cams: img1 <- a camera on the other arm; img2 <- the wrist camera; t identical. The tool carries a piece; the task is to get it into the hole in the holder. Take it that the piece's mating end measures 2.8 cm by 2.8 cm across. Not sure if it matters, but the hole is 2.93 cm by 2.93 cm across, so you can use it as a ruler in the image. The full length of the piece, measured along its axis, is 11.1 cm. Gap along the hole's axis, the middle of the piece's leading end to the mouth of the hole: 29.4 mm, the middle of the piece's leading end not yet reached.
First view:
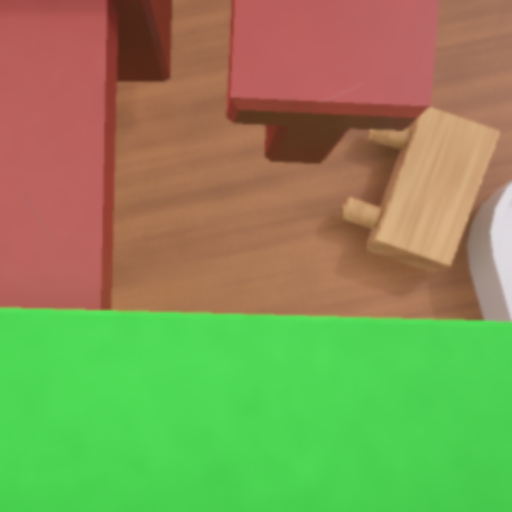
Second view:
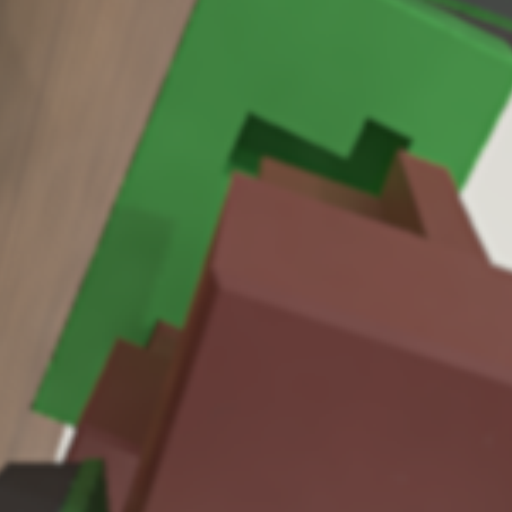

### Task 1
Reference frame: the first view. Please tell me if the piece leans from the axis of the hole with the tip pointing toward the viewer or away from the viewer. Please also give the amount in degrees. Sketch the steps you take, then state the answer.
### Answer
Tip at (309, 141)
10 mm back along its center line: (313, 76)
If it were straight, that would be at (312, 77)
The difference has a component of 0.7 px toward the viewer
At about 2.73 px/mm, that's 0.7 / 2.73 = 0.3 mm
Its rear end leans asin(0.3 / 10) = 2° that way, so its tip points away from the viewer
So: 2° away
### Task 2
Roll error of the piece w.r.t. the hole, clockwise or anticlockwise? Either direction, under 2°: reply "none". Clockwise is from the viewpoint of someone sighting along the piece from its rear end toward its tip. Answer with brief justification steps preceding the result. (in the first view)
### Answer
Across its tip, its midline runs from (230, 137) to (388, 145)
Matched to the hole, that would run from (230, 140) to (390, 142)
So it's rolled about 6° anticlockwise
So: Anticlockwise
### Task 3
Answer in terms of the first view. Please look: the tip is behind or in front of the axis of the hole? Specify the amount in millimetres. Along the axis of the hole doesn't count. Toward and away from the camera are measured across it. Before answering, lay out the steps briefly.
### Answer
The first view: tip at (309, 141), hole at (285, 325)
The second view: tip at (334, 218), hole at (307, 177)
Let g be the gap along the axis, d the offset away from the first view's camera, and s the offset to the right in the first view
s ≈ 2.6 mm
In the first view it looks 29.5 mm out along the axis: 1.0 g - 0.05 d = 29.5
In the second view it looks 5.1 mm across the axis (right is positive): -0.92 d + 0.4 s = 5.1
Solving: g = 29.3 mm, d = -4.4 mm
So: 4.4 mm in front
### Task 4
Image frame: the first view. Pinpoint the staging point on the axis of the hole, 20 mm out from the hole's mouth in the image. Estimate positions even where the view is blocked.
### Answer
(291, 207)
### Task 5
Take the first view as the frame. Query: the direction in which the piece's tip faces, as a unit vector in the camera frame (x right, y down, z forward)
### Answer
[-0.04, 0.99, 0.11]
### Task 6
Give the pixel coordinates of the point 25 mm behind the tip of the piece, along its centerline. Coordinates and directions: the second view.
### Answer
(339, 262)
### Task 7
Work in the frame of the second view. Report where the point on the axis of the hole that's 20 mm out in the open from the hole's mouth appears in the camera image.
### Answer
(304, 203)
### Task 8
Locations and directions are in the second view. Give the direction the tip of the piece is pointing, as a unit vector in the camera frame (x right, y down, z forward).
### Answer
[-0.04, -0.42, 0.91]
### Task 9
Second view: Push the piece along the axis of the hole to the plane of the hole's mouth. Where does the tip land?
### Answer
(335, 177)
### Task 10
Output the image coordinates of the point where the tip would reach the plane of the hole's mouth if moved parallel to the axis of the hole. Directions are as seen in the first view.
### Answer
(300, 324)
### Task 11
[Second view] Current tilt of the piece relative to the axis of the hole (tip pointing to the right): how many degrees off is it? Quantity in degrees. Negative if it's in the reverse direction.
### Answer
-2
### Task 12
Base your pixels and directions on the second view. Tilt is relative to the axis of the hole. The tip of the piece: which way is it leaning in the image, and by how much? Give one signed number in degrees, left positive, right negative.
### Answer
2°
